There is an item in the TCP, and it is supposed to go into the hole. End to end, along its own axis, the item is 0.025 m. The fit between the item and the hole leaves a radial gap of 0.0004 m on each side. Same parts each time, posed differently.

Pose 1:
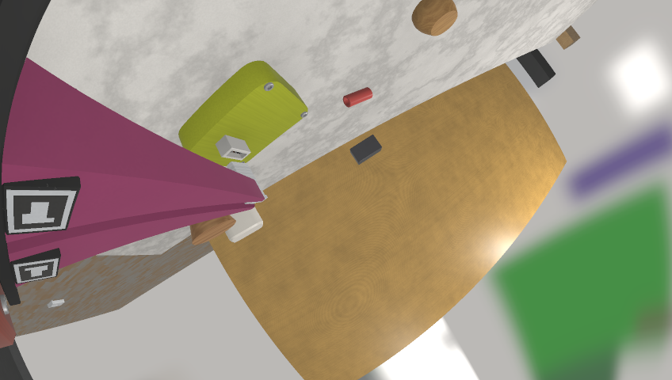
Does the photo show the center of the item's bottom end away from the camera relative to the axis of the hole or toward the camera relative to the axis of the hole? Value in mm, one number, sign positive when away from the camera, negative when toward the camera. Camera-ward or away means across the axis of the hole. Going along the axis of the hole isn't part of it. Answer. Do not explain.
-4.5

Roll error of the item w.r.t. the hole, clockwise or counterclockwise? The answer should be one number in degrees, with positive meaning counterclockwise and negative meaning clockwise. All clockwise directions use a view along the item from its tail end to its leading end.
+1

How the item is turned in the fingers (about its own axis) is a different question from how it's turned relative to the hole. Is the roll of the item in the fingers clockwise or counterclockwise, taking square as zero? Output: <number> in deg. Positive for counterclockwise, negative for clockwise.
0

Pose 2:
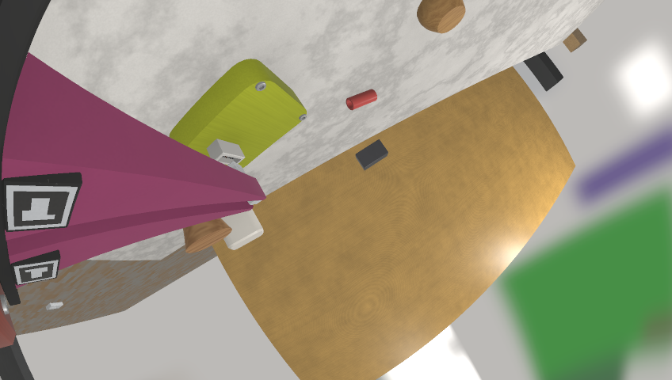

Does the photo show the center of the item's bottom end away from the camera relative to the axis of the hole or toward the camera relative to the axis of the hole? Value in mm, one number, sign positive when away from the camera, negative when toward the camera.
+1.9

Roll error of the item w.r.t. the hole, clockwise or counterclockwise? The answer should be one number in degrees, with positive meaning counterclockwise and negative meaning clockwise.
-19

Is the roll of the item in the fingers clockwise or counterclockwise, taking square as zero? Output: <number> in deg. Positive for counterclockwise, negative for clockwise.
-19

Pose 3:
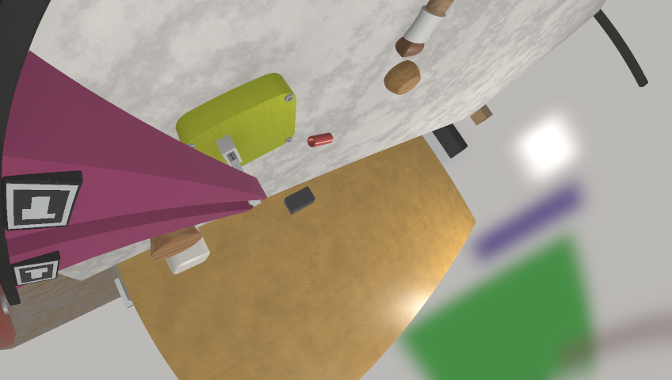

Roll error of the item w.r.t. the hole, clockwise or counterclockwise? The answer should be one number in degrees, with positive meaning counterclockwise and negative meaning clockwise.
0

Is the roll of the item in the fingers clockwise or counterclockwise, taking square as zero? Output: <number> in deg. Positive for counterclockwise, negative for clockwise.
-28

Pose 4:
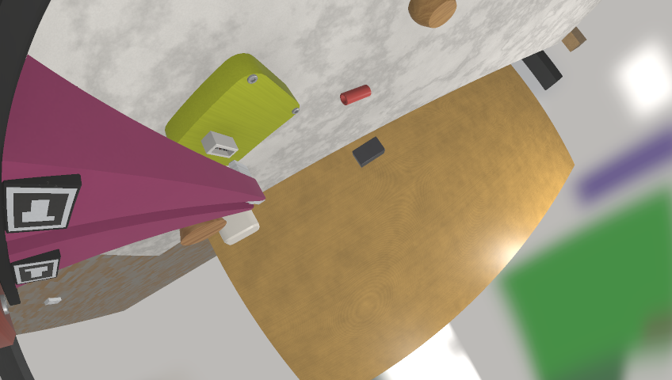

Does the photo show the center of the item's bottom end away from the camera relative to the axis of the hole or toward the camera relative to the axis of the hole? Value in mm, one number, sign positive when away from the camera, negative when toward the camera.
+3.7

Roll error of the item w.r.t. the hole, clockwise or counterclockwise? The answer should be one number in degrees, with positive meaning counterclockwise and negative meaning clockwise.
-11

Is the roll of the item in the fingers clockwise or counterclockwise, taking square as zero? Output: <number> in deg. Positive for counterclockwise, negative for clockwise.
-11

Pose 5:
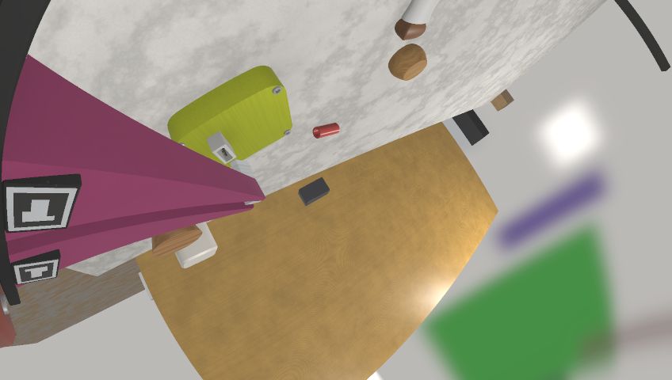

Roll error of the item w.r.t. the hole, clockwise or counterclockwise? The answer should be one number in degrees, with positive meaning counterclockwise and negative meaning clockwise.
+15

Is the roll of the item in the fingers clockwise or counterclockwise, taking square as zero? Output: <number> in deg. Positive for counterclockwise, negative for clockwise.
-6

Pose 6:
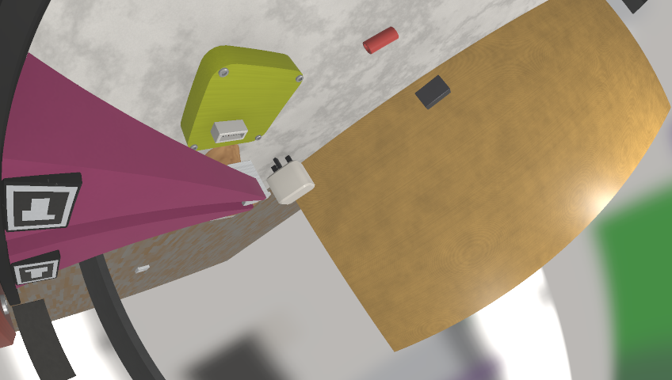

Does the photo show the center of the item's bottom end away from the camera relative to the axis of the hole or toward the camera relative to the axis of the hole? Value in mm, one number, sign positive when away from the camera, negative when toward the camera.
-3.5

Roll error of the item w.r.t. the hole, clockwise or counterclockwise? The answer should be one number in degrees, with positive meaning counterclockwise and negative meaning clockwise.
-1

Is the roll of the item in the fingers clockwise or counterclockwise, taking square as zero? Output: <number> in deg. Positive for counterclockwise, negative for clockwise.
+26

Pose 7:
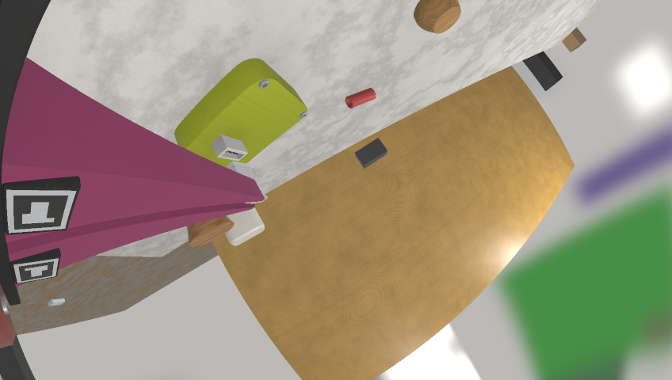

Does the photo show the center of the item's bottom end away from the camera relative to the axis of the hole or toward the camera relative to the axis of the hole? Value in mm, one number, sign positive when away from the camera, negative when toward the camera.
0.0

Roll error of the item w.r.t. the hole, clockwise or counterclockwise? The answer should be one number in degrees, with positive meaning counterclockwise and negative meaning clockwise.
0

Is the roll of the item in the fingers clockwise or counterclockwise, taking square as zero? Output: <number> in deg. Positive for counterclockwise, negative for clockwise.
0
